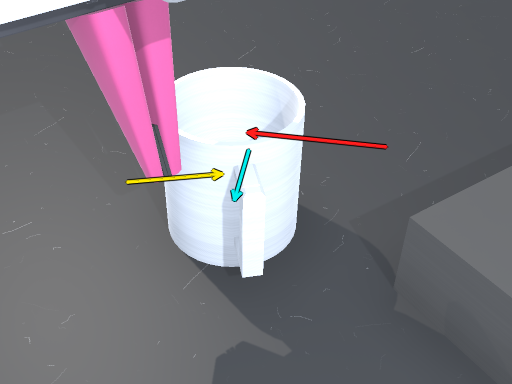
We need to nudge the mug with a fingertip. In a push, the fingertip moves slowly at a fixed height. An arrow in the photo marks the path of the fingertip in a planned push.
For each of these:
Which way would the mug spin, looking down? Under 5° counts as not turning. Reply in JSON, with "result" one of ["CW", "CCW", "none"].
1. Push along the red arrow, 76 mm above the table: {"result": "none"}
